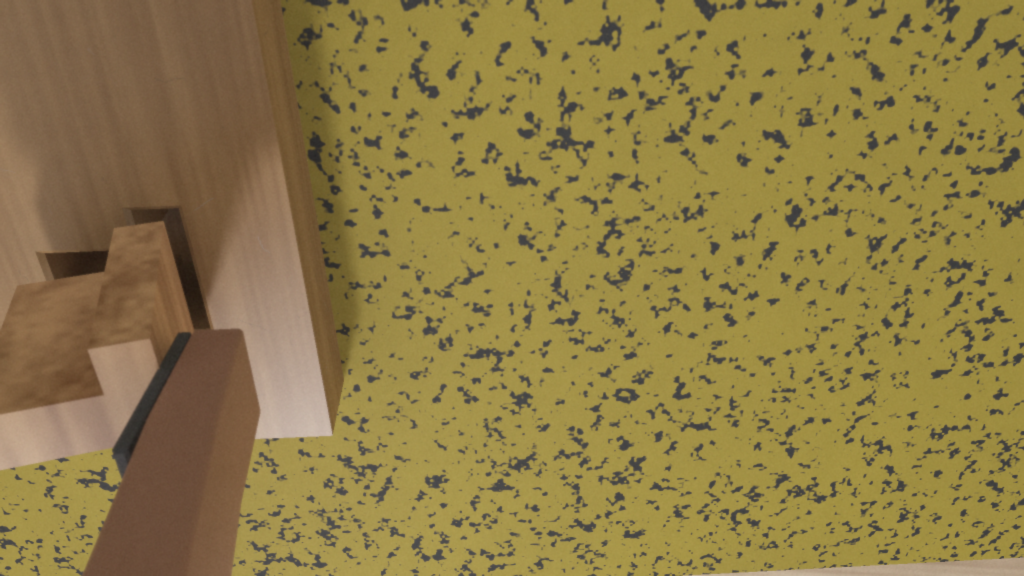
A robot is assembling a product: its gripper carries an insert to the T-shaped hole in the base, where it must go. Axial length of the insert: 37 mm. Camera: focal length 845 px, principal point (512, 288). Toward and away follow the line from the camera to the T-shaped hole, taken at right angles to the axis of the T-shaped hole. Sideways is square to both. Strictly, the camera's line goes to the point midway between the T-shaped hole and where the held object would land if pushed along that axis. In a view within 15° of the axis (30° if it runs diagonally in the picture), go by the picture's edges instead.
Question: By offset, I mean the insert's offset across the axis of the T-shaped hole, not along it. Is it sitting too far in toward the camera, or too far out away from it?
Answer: Too far out away from it
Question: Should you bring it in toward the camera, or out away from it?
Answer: In toward the camera
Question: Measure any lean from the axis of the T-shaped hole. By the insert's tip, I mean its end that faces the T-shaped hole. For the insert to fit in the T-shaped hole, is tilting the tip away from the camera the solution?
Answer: No
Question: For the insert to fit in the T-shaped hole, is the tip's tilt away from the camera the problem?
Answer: Yes
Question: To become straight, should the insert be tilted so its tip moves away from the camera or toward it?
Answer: It should be tilted so its tip moves toward the camera.
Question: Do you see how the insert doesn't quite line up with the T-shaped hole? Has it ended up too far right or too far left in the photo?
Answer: It's ended up too far left.
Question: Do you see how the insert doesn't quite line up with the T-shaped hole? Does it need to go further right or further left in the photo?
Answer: It needs to go further right.
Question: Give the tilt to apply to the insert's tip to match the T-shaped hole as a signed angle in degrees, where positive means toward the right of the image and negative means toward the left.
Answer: +11°
